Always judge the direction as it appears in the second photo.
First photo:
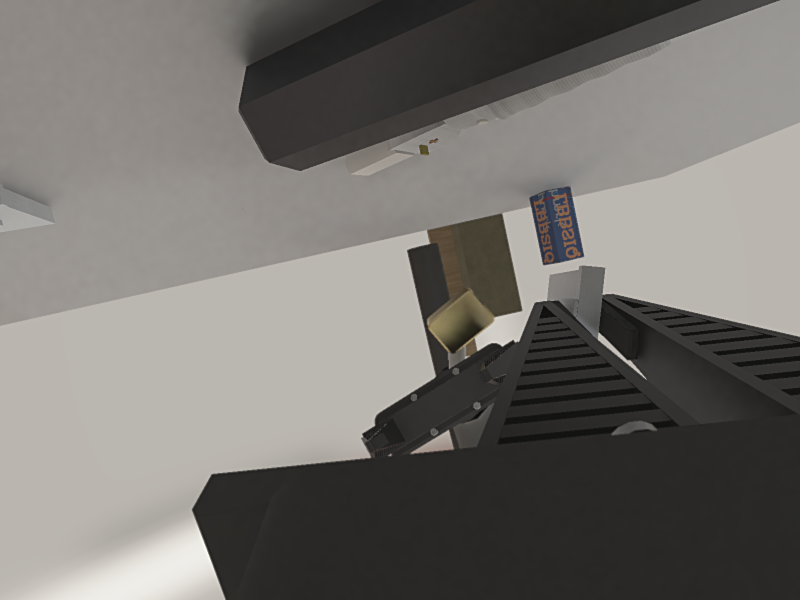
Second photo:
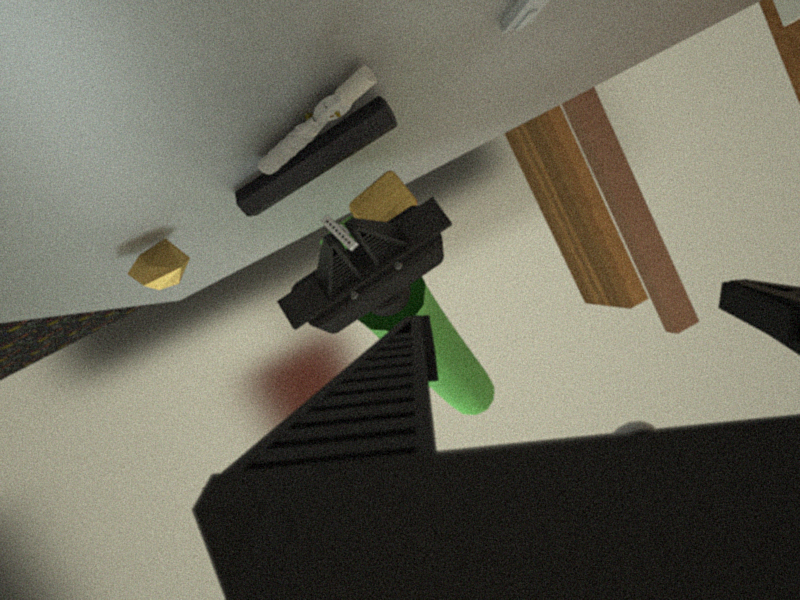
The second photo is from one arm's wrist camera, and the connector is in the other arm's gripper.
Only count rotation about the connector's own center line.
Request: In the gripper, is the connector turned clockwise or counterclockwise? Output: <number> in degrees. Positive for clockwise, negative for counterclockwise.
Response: -12
